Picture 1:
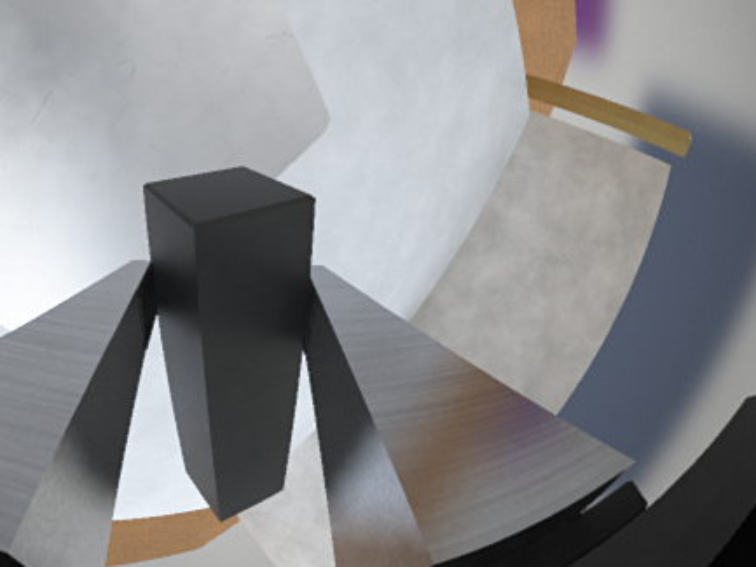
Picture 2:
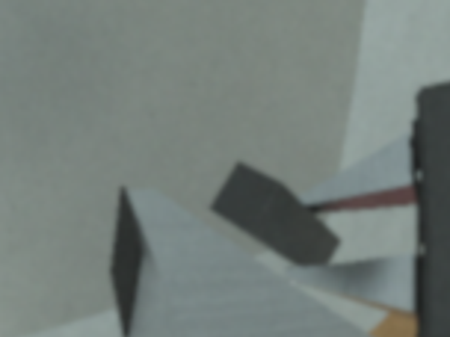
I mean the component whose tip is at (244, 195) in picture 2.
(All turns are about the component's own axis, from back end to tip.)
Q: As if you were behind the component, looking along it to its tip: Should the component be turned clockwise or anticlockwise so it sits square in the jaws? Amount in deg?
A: 31° clockwise
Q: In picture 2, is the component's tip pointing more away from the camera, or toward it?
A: toward
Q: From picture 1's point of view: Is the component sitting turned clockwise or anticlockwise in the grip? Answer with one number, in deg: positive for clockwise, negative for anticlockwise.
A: -31
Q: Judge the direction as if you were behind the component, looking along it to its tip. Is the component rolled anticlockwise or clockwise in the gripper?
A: anticlockwise
